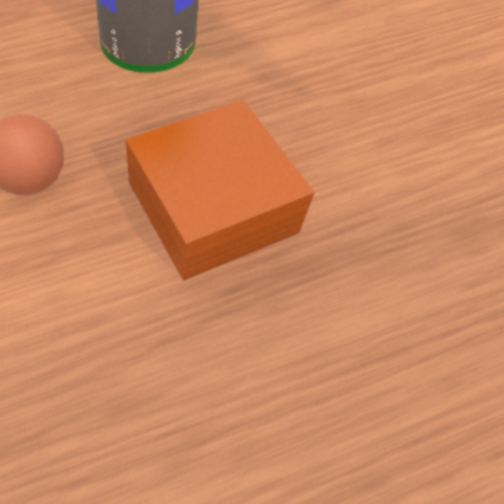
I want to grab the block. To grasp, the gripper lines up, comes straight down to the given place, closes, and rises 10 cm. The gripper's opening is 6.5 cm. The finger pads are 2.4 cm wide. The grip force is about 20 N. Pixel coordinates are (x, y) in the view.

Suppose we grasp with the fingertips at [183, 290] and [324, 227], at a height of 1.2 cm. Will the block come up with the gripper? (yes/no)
yes
